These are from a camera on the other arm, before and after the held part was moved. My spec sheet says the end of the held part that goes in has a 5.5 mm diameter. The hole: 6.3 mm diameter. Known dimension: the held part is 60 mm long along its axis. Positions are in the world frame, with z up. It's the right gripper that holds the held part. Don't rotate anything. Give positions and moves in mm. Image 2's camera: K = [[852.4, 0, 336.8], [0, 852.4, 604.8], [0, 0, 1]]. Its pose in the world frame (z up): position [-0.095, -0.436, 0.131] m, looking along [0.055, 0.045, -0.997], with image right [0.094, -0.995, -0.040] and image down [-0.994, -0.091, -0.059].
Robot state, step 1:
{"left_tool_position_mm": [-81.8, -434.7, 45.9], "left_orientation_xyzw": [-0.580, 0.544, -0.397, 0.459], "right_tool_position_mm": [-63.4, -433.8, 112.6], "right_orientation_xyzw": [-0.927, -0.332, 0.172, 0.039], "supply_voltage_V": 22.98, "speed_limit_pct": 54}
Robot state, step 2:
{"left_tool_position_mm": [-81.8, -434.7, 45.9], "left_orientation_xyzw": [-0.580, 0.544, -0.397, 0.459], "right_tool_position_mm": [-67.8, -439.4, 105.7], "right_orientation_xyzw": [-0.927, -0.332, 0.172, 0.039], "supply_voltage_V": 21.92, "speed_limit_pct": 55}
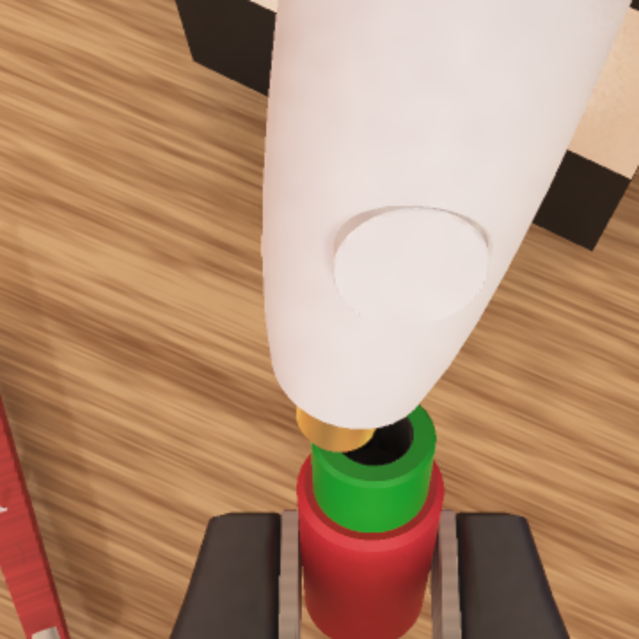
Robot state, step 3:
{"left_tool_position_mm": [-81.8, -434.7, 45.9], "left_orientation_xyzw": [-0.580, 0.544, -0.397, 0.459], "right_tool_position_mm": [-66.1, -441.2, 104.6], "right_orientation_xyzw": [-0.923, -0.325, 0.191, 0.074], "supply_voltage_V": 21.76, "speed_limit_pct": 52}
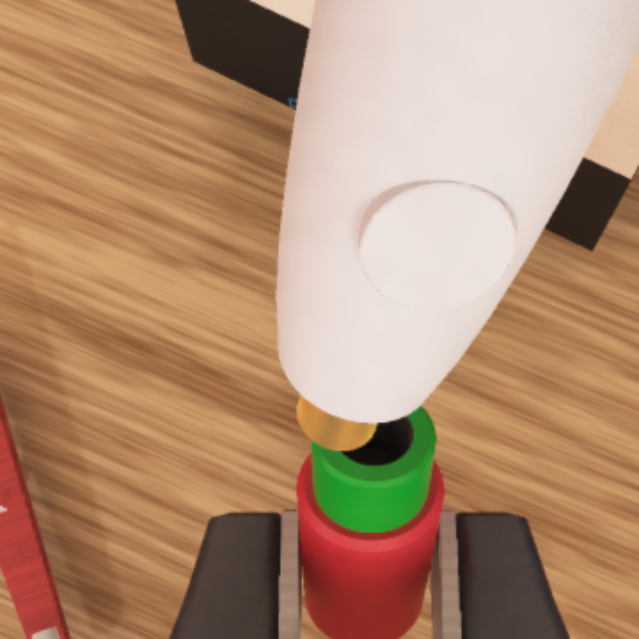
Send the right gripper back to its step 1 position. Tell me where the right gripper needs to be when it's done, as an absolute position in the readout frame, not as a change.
[-63.4, -433.8, 112.6]
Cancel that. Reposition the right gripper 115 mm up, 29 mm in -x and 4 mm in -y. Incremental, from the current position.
[-29.0, -4.0, 115.0]
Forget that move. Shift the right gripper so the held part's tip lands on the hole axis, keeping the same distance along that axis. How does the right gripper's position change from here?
[6.2, -2.4, -2.7]
